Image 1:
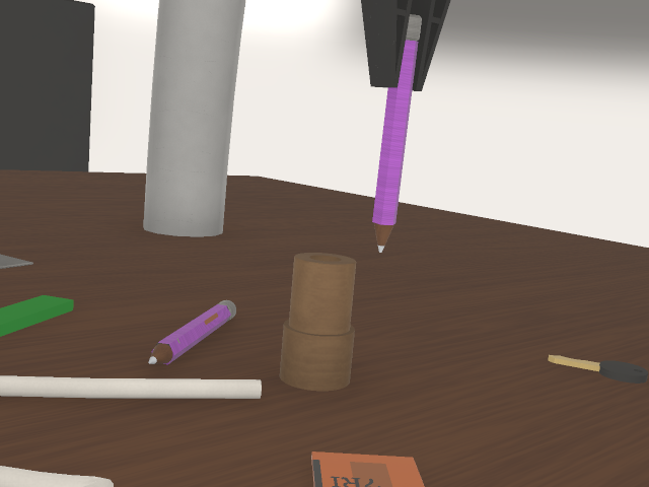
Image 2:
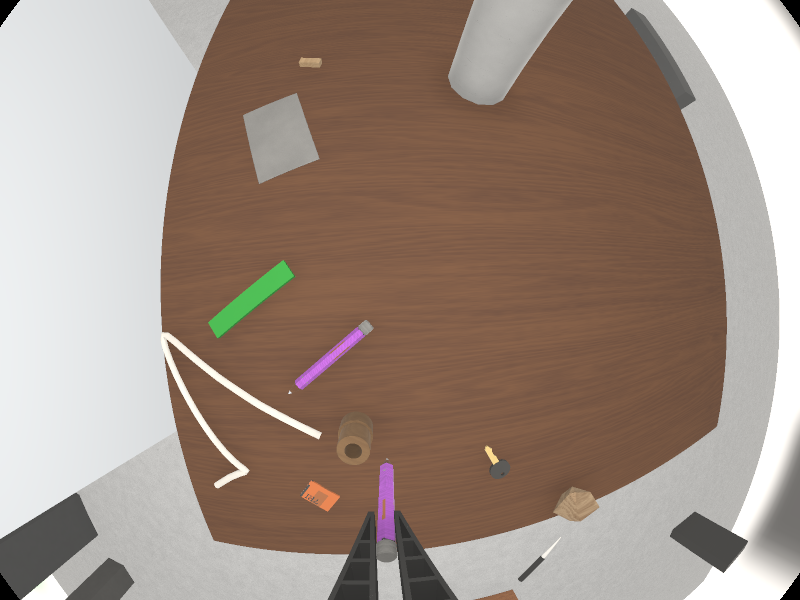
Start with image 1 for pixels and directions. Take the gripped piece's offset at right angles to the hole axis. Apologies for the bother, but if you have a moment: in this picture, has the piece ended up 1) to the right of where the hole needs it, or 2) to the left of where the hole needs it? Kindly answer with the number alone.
1
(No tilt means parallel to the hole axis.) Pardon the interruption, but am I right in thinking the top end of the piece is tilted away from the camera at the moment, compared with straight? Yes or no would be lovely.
No
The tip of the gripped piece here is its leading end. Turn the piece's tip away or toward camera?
toward
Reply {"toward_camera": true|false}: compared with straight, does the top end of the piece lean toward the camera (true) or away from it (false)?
{"toward_camera": true}
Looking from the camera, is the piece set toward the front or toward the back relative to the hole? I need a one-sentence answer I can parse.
It is set toward the back.
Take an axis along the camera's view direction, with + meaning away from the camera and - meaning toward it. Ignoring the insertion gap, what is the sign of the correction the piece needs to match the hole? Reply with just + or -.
-
